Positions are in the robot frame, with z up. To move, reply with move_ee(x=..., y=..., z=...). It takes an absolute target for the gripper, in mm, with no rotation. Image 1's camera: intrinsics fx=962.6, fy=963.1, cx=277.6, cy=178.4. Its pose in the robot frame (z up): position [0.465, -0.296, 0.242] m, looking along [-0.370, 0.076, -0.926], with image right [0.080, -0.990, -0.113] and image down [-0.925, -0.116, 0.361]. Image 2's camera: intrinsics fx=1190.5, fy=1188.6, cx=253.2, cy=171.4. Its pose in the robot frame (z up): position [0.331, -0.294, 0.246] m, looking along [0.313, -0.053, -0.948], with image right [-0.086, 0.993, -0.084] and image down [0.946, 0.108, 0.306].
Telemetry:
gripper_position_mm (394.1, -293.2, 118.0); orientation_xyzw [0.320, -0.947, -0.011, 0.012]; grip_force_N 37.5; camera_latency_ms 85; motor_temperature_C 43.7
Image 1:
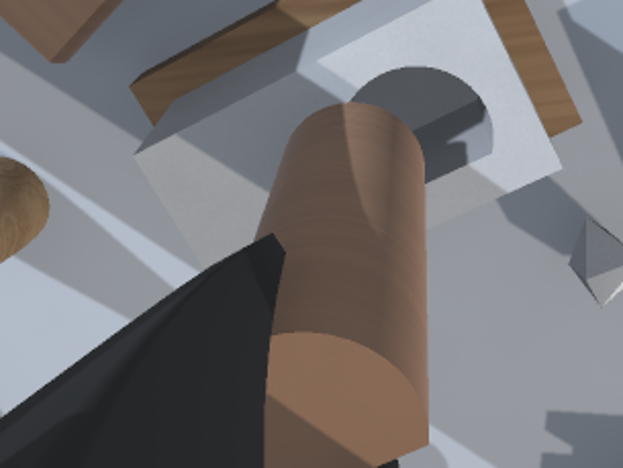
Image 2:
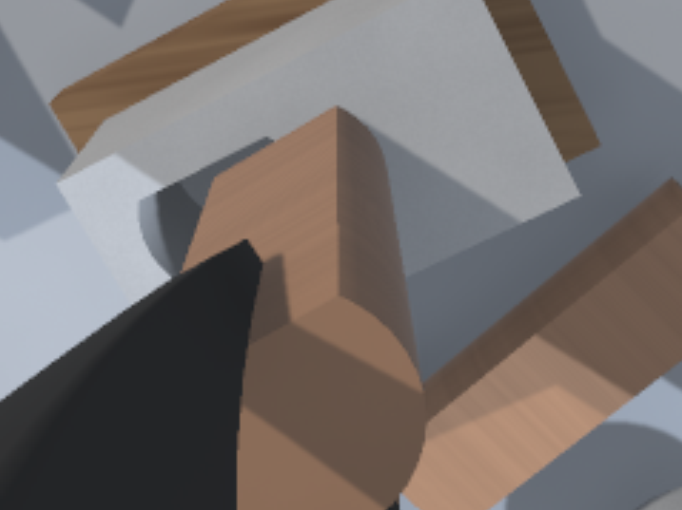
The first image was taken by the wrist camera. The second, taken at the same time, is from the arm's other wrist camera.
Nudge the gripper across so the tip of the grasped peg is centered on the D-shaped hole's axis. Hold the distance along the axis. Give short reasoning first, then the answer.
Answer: Now at (394.1, -293.2, 118.0)
Move by (7.5, -11.8, 0.0)
x: 394.1 + 7.5 = 401.6
y: -293.2 - 11.8 = -305.0
z: 118.0 + 0.0 = 118.0
=> move_ee(x=401.6, y=-305.0, z=118.0)
